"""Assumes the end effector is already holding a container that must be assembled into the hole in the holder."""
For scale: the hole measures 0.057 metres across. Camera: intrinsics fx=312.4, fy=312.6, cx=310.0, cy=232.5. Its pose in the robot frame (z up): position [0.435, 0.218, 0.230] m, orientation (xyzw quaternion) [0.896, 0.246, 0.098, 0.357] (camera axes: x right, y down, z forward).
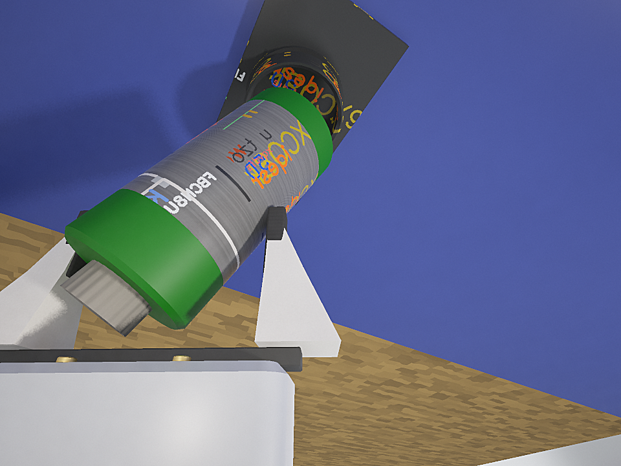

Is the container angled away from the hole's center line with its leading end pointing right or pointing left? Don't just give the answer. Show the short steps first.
Leading end at (292, 134)
50 mm back along its center line: (235, 185)
If it were straight, that would be at (287, 185)
The difference has a component of 53.7 px left
At about 2.17 px/mm, that's 53.7 / 2.17 = 24.7 mm
Its rear end leans asin(24.7 / 50) = 30° that way, so its leading end points right
Answer: Right
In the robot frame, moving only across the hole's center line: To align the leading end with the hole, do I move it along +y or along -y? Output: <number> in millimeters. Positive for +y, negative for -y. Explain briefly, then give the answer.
Move right ≈ -0.3 mm, along [0.92, 0.39, 0.00]
Move farther from the camera ≈ 1.4 mm, along [0.39, -0.92, 0.00]
y: -0.3 × 0.39 + 1.4 × -0.92 = -1.4 mm
Answer: -1.4
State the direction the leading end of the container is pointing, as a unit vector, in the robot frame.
[0.39, 0.35, -0.85]
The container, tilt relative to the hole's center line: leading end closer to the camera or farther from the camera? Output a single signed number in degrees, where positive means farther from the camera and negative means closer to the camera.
-11
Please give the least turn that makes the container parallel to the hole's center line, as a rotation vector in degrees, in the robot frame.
[-21, 23, 0]
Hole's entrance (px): (293, 117)
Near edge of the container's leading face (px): (292, 91)
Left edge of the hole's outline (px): (248, 111)
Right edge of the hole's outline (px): (337, 122)
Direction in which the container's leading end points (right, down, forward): [0.51, -0.66, 0.55]
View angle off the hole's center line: 23 degrees
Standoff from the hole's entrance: 27.2 mm
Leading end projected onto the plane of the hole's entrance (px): (294, 114)
